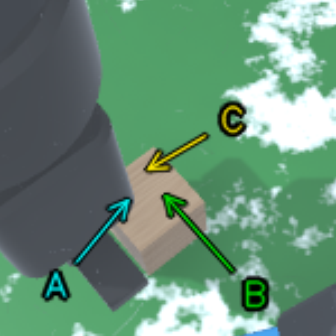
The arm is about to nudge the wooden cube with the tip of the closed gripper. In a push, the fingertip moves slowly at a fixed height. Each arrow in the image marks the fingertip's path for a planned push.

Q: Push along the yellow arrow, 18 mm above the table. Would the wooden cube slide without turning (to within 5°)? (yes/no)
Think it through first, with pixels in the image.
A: The push goes from [205, 135] to [148, 169].
In the image, it goes mostly left.
The center of mass is at [151, 212].
The push's line passes above the center of mass.
Pushing left, above the center of mass, turns it counterclockwise.
Answer: no
